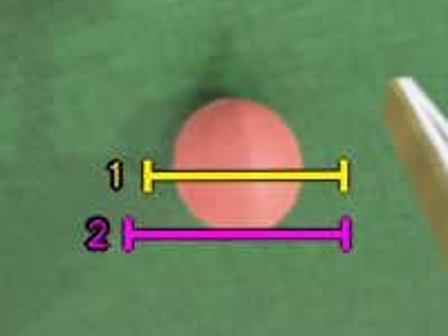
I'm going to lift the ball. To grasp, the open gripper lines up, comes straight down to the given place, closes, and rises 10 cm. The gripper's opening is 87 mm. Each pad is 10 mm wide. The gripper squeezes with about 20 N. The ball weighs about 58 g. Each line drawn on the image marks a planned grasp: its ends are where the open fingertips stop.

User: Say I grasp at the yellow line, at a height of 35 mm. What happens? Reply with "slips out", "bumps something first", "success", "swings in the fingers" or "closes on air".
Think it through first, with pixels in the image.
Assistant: Open fingertips: [147, 176] and [343, 175]
Way in: clear.
The fingers overlap it by 22 mm from their tips.
Width at the pads: 54 mm
Once gripped, the pads press on it about 10° from head-on.
Weight: about 58 g
Center of mass: [236, 163], 0 mm horizontally from the middle of where it's gripped
The pads can hold that.
Answer: success
